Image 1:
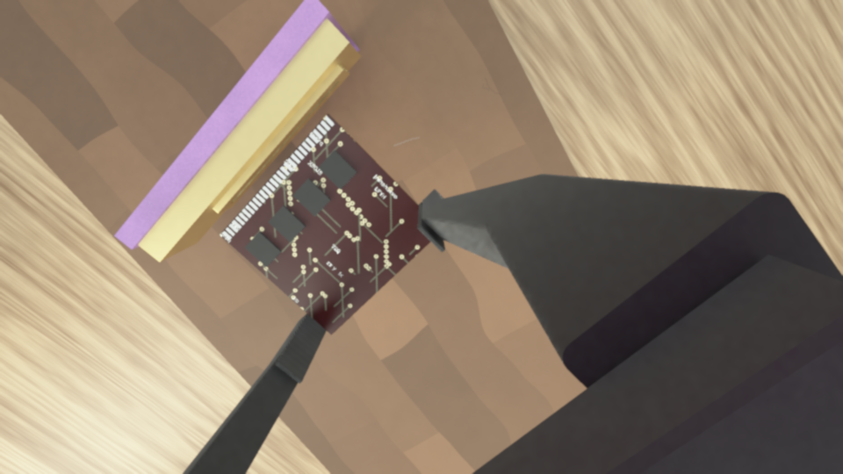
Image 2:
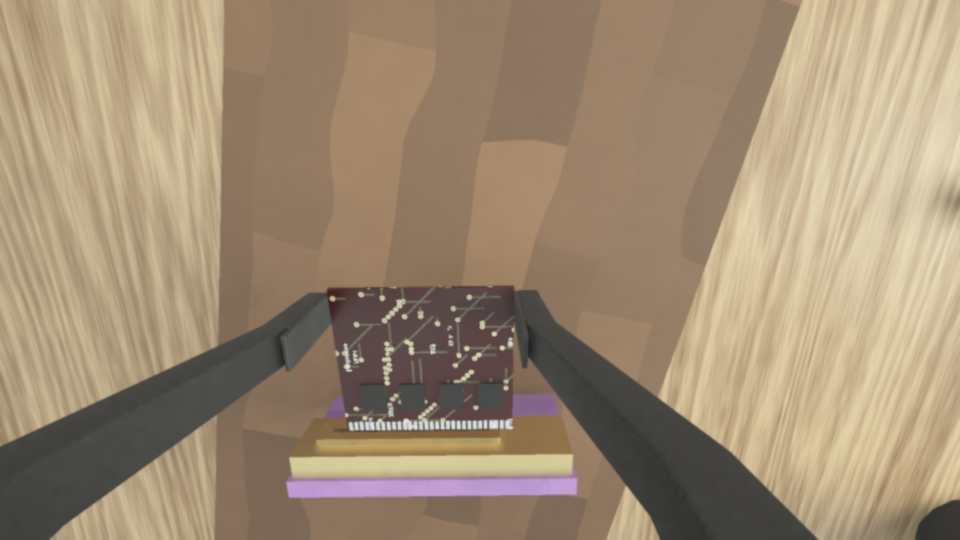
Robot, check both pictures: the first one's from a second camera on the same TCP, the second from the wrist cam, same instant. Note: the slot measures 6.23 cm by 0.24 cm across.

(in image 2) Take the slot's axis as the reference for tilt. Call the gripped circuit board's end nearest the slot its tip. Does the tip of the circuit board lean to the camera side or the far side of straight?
It leans to the far side, by 3°.
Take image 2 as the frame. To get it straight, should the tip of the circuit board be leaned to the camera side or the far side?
Lean it 3° to the camera side.
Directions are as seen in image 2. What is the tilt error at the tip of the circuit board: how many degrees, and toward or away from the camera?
3° away from the camera
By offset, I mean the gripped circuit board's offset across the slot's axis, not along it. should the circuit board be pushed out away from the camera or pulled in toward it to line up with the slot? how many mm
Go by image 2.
pushed out away from the camera, 9.5 mm
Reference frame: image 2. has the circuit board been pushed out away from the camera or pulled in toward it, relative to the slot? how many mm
pulled in toward the camera, 9.5 mm
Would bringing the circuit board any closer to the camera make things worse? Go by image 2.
Yes
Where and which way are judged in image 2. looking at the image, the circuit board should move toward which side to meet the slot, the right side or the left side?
the left side
